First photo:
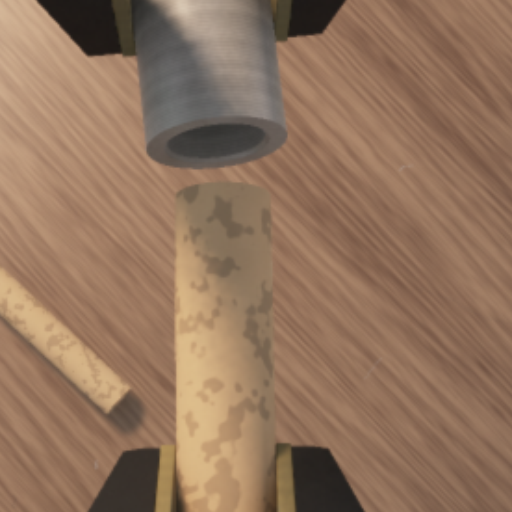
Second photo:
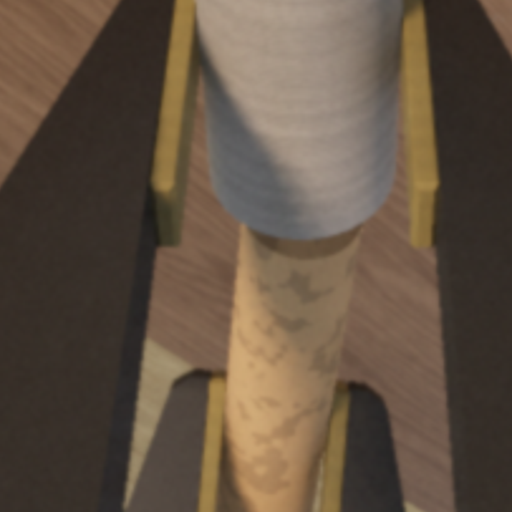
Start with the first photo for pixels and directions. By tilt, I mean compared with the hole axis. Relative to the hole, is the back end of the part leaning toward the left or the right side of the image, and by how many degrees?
Toward the left side, 6 degrees
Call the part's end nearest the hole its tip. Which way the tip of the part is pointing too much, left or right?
It points too much to the right.
